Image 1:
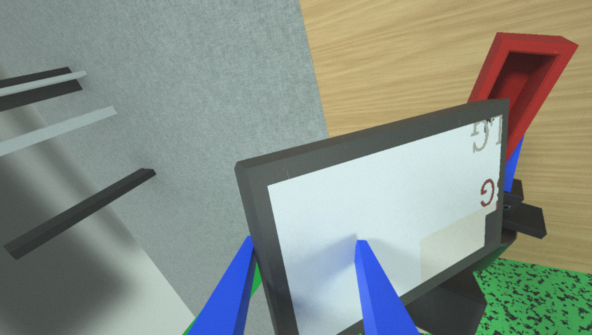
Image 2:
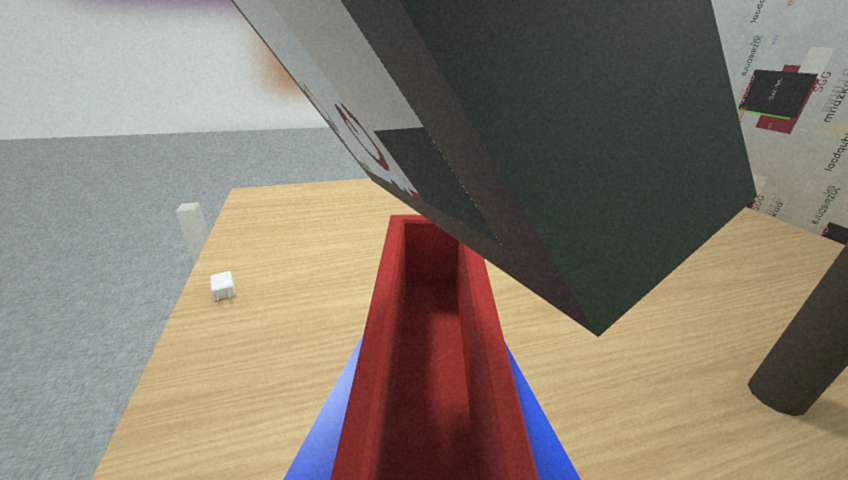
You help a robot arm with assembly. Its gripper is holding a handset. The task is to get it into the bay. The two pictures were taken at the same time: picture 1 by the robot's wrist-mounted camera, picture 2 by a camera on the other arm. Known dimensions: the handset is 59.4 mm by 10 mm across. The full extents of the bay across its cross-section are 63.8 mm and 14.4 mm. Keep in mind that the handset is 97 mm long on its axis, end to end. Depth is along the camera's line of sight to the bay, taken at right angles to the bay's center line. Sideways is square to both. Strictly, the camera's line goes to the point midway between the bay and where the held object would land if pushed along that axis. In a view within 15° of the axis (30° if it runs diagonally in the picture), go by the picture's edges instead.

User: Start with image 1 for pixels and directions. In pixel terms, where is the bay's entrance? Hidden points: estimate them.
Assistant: (492, 130)
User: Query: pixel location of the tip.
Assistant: (491, 174)
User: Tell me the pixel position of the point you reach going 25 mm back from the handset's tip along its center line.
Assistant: (449, 193)
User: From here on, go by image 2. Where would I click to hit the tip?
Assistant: (450, 192)
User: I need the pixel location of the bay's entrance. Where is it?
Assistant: (432, 300)
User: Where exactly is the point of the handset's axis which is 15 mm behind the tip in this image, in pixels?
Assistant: (375, 82)
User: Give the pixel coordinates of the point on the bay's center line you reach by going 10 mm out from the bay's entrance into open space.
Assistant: (434, 252)
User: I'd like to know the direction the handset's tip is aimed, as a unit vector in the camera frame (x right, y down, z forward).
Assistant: [0.56, 0.73, 0.40]
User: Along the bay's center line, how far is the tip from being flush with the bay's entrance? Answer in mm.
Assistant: 24.0 mm
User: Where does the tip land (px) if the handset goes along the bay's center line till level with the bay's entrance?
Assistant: (444, 335)
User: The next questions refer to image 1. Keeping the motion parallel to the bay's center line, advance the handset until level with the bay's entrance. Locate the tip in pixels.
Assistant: (488, 147)
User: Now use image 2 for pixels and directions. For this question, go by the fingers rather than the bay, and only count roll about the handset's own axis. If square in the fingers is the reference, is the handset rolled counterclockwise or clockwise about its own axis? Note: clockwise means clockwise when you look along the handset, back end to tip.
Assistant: counterclockwise
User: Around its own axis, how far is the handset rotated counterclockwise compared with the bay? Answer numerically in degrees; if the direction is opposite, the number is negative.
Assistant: 23
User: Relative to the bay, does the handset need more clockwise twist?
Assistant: Yes.
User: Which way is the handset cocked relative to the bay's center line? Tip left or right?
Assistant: right
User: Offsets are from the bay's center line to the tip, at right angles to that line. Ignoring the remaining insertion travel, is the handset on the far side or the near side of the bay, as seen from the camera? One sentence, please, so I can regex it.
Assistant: It is on the near side.
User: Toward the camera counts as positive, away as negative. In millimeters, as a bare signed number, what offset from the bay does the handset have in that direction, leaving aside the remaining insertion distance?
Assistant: 8.3
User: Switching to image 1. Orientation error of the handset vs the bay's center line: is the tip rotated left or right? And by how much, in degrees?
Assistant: 30° right
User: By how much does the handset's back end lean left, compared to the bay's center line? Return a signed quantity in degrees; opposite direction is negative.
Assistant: 30
